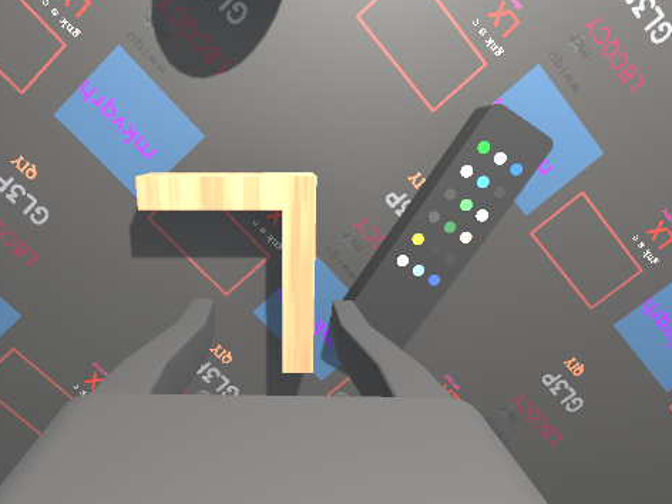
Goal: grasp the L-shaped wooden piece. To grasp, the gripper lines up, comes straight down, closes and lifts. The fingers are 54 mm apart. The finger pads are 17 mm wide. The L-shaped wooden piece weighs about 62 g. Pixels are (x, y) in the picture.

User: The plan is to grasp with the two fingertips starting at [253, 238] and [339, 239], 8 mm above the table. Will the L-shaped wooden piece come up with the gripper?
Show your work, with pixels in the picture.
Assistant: Way in: clear.
The fingers overlap it by 19 mm from their tips.
Width at the pads: 18 mm
Once gripped, the pads press on it head-on.
Weight: about 62 g
Center of mass: [264, 240], 20 mm horizontally from the middle of where it's gripped
The pads can hold that.
Answer: Yes
